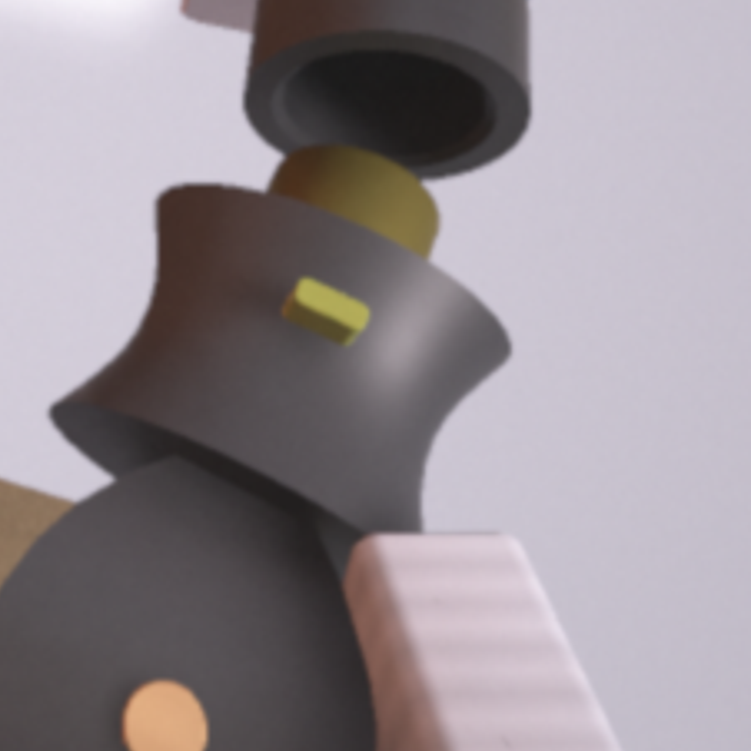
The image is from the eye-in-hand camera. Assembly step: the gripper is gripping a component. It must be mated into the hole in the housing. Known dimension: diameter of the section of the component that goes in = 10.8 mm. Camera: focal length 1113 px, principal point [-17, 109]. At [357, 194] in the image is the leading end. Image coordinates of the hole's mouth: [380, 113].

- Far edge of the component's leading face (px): [353, 235]
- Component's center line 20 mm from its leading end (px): [245, 470]
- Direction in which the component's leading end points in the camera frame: [0.47, -0.75, 0.46]
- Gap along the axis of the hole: 0.38 cm
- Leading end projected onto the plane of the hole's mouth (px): [360, 145]

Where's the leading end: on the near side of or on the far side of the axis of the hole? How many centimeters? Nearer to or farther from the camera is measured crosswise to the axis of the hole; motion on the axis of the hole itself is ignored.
Far side, 0.40 cm

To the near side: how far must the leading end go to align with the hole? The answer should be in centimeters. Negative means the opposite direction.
0.40

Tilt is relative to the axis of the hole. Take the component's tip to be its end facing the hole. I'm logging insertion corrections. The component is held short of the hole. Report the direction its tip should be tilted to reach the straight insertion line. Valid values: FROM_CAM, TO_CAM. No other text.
TO_CAM

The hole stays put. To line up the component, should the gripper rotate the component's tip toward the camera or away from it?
Rotate the tip 4° toward the camera.

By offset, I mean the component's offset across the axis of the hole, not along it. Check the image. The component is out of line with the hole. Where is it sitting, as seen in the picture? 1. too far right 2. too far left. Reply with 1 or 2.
2

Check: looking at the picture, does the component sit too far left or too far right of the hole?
Too far left
